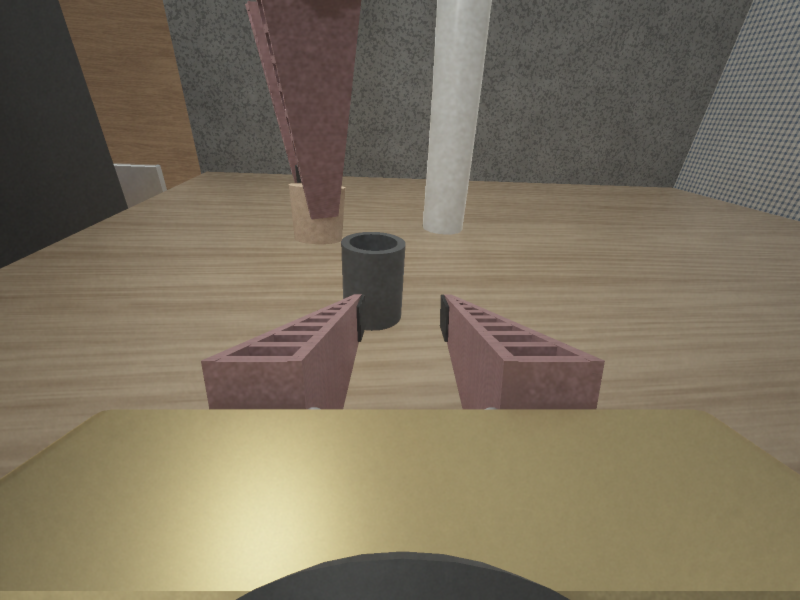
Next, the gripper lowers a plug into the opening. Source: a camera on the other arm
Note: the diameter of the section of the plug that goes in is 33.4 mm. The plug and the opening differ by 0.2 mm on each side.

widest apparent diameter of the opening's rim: 48 px
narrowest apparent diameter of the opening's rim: 17 px

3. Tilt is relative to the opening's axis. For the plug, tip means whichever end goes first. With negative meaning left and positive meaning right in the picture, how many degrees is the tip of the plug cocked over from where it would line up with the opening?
-2°

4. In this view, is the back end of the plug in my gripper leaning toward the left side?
No
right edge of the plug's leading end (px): [341, 239]
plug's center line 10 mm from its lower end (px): [318, 224]
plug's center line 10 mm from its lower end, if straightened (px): [317, 224]
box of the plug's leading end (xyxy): [294, 234, 341, 244]
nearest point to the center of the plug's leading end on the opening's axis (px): [373, 239]
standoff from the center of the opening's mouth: 2 mm
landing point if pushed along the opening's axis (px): [318, 242]
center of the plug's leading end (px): [318, 239]
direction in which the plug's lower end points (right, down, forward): [-0.07, 0.92, 0.38]

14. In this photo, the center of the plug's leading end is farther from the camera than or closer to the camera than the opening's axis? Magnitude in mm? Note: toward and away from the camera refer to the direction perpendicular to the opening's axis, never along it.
0 mm

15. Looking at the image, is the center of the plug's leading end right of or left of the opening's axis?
left

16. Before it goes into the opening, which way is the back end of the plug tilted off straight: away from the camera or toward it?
The back end is tilted 7° away from the camera.

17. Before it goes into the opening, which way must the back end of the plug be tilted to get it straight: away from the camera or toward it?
The back end must be tilted 7° toward the camera.
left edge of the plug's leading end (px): [294, 238]
